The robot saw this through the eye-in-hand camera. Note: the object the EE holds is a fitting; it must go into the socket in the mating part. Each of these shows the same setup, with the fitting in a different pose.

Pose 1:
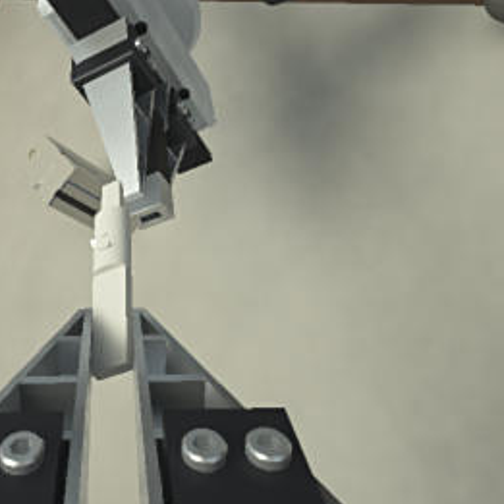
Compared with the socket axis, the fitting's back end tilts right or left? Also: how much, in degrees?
0 deg
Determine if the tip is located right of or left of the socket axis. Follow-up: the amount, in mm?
left, 10.0 mm
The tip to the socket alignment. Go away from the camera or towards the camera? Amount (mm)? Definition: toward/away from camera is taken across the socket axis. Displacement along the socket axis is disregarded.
away, 17.7 mm
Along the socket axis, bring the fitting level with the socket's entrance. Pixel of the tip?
(112, 176)

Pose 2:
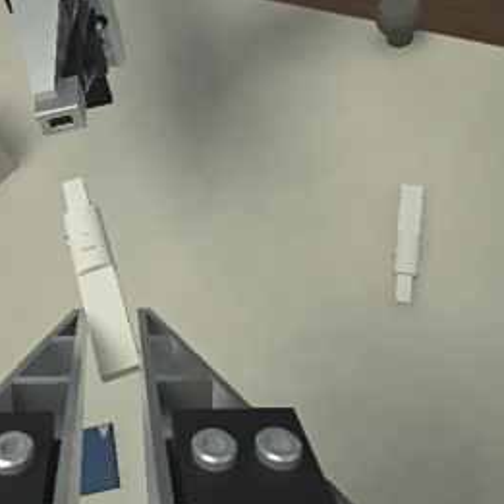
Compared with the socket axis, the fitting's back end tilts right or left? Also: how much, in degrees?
right, 10 deg
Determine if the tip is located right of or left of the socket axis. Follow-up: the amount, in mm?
right, 3.1 mm
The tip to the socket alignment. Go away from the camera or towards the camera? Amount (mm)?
towards, 10.8 mm
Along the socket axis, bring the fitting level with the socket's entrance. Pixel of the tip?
(72, 151)

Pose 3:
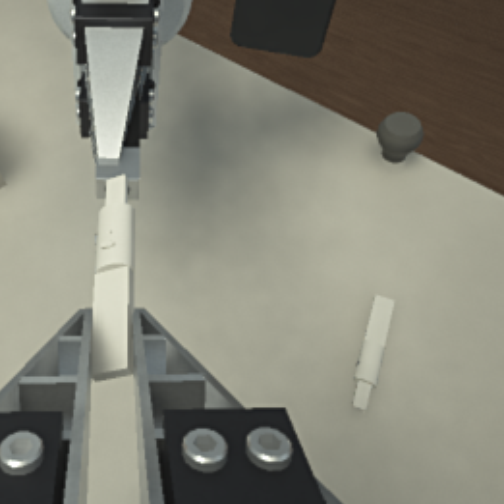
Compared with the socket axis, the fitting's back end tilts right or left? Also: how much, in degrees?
0 deg
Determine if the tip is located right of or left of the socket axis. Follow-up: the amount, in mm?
left, 0.1 mm
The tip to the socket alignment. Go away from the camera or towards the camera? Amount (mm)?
away, 4.1 mm
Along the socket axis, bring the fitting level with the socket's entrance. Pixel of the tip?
(117, 179)

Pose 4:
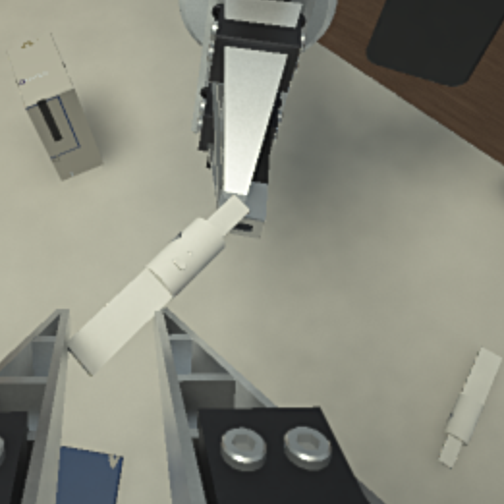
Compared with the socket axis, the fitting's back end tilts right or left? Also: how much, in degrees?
left, 33 deg
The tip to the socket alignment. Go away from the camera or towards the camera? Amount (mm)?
away, 11.8 mm
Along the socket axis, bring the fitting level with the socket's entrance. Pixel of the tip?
(241, 197)

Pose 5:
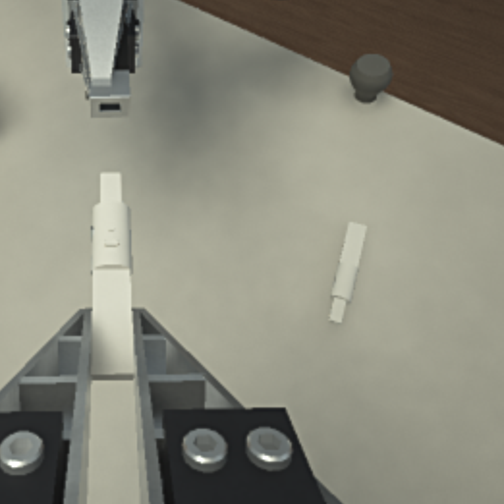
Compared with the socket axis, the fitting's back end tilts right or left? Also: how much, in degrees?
0 deg
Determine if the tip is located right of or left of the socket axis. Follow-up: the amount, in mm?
0.0 mm
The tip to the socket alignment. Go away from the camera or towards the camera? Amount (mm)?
0.0 mm
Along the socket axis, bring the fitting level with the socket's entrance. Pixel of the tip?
(110, 107)

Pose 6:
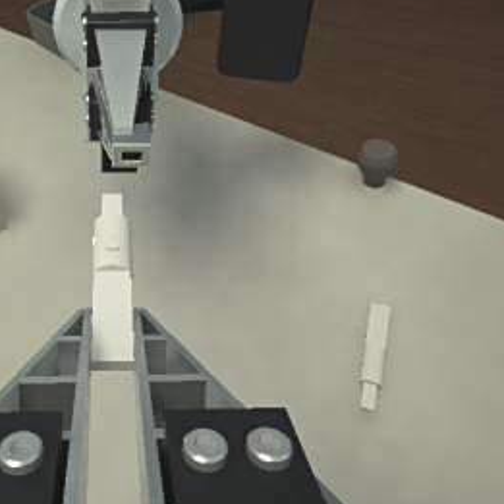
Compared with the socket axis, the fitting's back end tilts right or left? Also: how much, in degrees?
0 deg
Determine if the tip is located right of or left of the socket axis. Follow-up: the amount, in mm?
left, 5.9 mm
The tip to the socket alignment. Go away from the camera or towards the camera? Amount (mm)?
away, 0.2 mm
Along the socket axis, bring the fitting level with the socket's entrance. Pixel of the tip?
(111, 156)
